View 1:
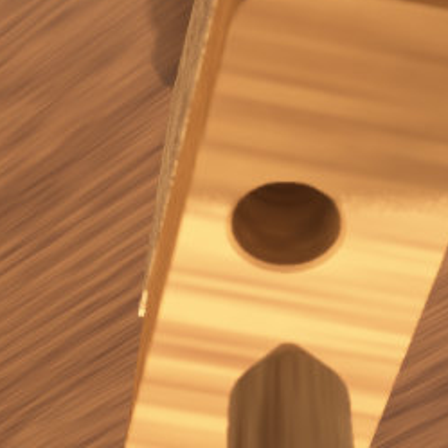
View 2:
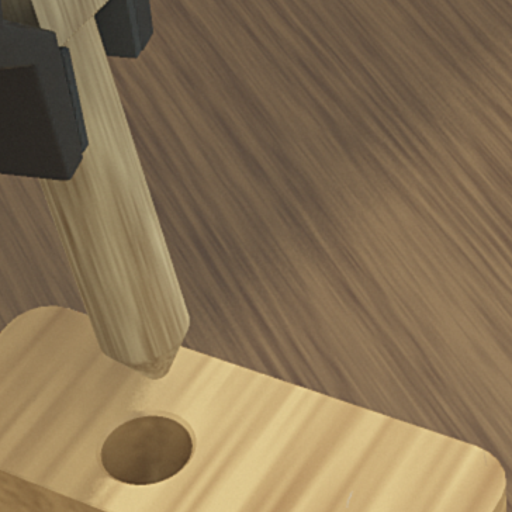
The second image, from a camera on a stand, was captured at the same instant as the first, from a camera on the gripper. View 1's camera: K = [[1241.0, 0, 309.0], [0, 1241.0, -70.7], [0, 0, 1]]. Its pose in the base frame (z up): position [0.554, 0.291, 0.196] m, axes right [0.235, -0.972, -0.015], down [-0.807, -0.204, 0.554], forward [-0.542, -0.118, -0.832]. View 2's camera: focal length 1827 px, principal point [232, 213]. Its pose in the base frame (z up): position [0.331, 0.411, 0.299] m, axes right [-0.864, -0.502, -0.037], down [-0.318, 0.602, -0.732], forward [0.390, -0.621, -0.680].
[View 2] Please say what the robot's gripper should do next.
Swing the grasped pin's rear end 6° right and 4° closer to the camera, pivoting on its leading end. Move the grasped pin 3.9 mm left and 1.5 mm farther from the camera. Then slide it straight in.
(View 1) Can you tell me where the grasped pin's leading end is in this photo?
[288, 354]
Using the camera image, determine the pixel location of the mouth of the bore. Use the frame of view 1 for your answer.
[285, 228]
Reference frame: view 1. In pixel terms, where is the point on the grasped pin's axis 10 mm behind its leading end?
[289, 417]
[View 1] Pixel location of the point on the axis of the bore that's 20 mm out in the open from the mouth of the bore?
[283, 351]
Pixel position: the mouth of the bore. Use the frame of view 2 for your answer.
[145, 446]
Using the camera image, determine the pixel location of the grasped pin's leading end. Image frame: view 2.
[157, 371]
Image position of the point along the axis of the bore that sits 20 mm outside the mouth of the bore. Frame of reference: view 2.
[126, 352]
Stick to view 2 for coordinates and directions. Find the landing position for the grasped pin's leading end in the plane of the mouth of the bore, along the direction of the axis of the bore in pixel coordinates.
[172, 448]
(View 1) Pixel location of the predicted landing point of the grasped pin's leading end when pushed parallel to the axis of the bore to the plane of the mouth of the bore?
[289, 252]
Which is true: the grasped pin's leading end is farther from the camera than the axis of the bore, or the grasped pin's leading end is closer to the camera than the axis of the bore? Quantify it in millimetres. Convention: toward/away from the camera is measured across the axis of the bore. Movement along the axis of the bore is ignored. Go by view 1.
farther, 4.2 mm
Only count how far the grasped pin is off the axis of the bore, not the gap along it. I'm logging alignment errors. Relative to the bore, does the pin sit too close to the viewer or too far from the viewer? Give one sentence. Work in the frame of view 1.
It sits too far from the viewer.
